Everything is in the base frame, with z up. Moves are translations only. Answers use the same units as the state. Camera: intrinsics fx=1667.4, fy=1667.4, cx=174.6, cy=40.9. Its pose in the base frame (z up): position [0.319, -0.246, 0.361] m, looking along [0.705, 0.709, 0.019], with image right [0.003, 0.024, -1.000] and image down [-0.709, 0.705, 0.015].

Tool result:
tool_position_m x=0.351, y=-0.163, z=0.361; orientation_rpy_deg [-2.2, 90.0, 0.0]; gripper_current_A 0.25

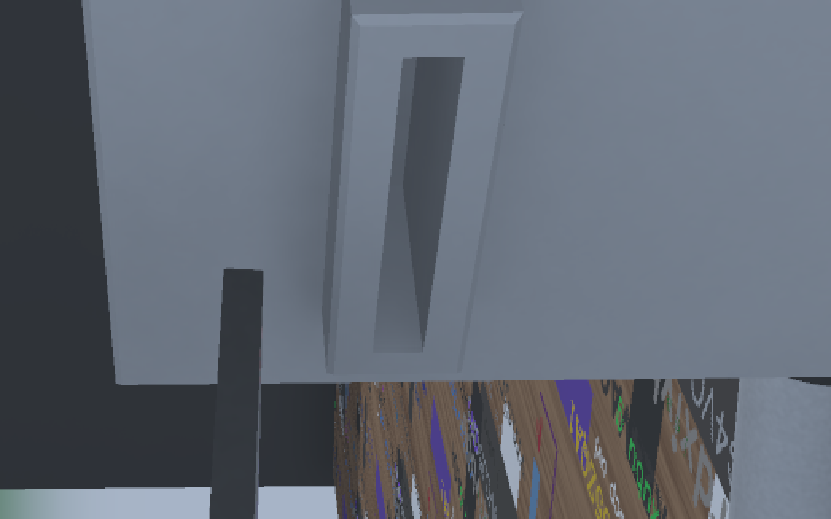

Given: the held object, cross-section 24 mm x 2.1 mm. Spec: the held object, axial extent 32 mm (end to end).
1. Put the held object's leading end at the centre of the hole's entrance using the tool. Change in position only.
x=0.002, y=-0.012, z=-0.009
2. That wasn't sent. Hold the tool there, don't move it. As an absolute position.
x=0.351, y=-0.163, z=0.361
